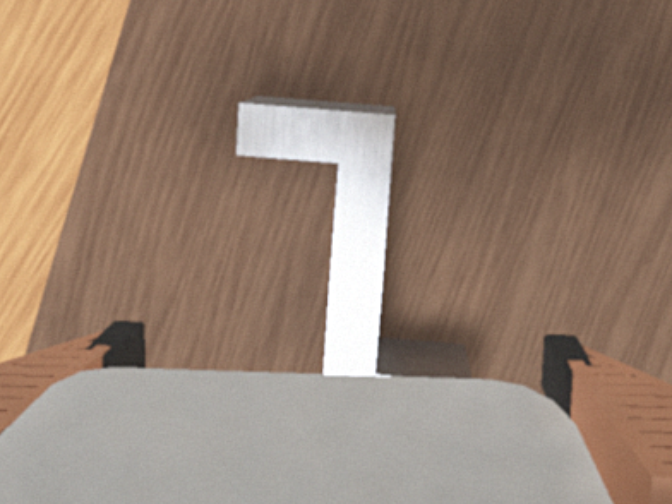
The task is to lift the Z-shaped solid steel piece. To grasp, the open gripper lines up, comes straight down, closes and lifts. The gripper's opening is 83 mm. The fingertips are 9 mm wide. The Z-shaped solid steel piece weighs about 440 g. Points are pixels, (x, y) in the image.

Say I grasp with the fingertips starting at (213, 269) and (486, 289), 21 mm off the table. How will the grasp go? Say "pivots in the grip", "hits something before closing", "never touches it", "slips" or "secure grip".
secure grip
